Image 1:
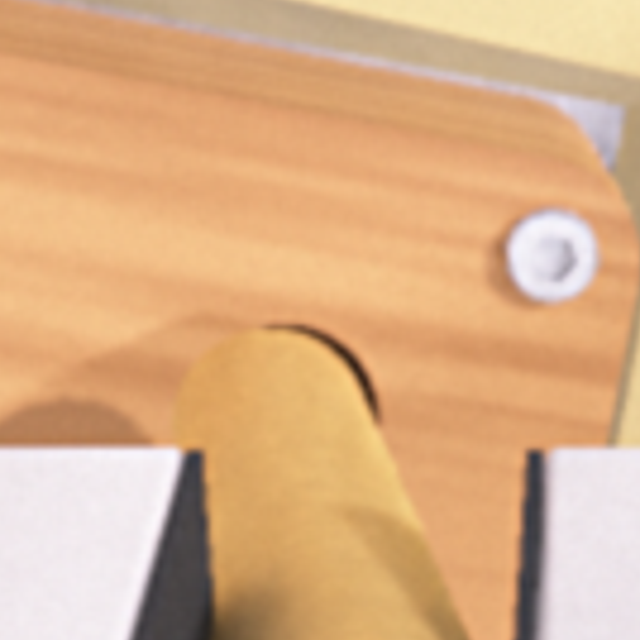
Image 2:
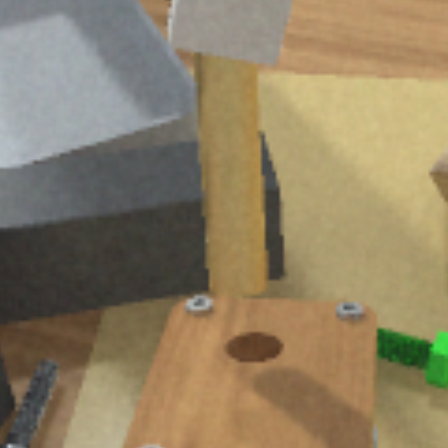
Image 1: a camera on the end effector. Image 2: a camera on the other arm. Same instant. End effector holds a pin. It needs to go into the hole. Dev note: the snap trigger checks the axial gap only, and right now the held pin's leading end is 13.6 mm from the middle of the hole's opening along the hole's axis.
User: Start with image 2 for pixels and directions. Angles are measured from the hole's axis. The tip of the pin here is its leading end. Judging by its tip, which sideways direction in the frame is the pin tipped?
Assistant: Right
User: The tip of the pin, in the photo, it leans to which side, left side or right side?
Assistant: right
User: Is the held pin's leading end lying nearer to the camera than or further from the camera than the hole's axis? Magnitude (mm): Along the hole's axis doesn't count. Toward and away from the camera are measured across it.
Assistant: nearer, 1 mm
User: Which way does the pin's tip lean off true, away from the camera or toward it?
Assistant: Toward
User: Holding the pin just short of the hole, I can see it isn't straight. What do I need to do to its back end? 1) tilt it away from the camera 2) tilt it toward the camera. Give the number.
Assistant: 2
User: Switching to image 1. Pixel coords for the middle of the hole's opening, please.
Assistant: (286, 414)
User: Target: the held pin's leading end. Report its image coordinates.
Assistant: (269, 423)
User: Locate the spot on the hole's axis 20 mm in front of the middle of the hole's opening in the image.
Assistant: (278, 497)
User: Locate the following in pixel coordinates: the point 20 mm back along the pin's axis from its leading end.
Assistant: (292, 505)
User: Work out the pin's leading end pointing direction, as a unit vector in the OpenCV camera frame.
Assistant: [-0.17, -0.26, 0.95]
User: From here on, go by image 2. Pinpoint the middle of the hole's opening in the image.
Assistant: (254, 347)
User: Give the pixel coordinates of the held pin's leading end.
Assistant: (238, 286)
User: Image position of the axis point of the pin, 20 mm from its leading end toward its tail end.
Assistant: (232, 182)
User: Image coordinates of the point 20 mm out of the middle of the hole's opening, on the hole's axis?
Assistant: (251, 252)
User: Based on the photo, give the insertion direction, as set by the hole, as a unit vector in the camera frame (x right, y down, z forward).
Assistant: [-0.02, 0.89, 0.45]
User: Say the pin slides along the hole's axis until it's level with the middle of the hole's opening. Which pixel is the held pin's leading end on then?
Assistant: (240, 349)
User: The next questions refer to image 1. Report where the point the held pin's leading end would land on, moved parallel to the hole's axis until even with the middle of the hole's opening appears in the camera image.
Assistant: (275, 372)
